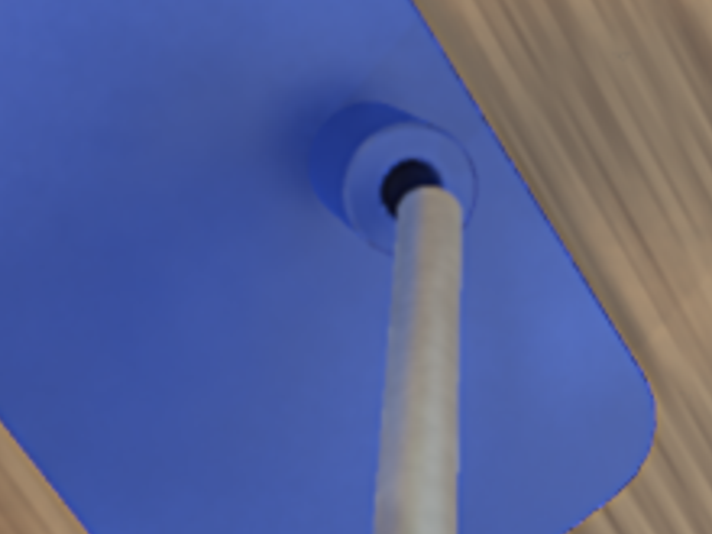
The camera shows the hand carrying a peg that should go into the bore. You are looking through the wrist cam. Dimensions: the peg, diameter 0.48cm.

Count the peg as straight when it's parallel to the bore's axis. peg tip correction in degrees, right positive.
-15
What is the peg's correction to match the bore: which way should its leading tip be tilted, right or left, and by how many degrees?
Left, 15 degrees
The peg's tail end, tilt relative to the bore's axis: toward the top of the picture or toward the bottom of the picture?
down
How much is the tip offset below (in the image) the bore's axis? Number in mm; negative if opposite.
0.9
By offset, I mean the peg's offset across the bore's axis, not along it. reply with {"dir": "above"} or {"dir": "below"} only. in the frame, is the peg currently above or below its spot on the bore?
{"dir": "below"}
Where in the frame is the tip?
(429, 213)
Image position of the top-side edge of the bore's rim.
(412, 159)
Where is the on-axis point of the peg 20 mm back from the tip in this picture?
(421, 393)
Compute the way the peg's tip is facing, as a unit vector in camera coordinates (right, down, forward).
[-0.01, -0.56, 0.83]
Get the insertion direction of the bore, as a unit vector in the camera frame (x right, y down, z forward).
[-0.30, -0.15, 0.94]
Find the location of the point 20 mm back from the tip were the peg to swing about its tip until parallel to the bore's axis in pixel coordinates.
(512, 269)
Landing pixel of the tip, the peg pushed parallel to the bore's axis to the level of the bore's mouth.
(413, 202)
